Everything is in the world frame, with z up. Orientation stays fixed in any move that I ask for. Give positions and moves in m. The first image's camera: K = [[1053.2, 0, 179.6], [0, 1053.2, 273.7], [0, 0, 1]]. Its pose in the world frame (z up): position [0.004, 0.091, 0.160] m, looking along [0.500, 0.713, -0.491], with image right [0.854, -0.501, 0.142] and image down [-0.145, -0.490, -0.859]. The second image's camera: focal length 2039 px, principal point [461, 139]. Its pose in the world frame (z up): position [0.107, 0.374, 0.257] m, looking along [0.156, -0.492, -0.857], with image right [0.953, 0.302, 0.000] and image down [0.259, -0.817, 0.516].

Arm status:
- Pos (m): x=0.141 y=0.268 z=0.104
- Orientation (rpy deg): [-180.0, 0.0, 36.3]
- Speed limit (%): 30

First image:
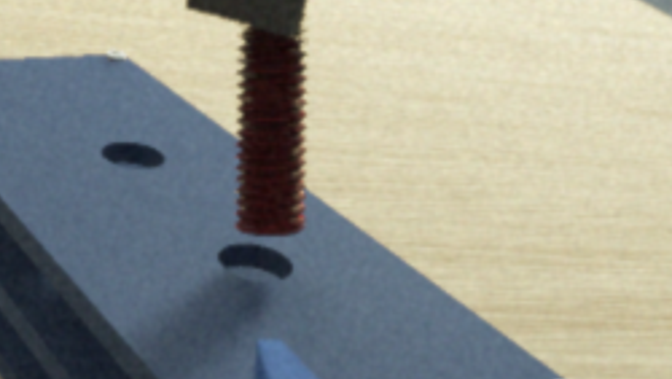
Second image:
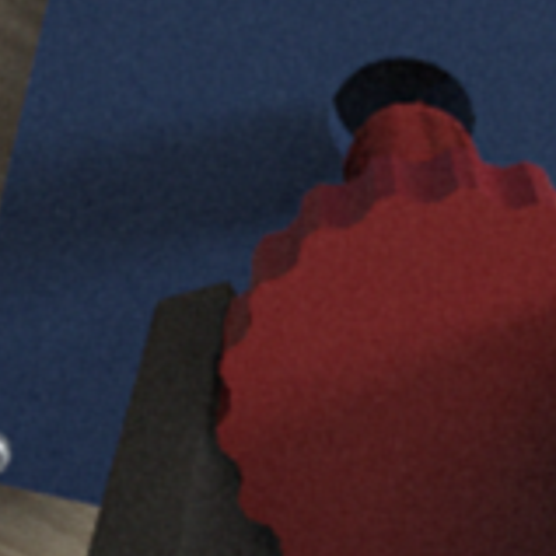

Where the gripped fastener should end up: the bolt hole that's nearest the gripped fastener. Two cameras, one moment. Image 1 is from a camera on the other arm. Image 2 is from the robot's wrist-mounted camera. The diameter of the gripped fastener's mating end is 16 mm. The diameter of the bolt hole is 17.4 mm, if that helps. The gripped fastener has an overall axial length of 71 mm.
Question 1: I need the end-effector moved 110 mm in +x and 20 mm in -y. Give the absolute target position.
x=0.251 y=0.248 z=0.104
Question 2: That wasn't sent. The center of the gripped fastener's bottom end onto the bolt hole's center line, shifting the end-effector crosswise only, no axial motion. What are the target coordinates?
x=0.139 y=0.269 z=0.104
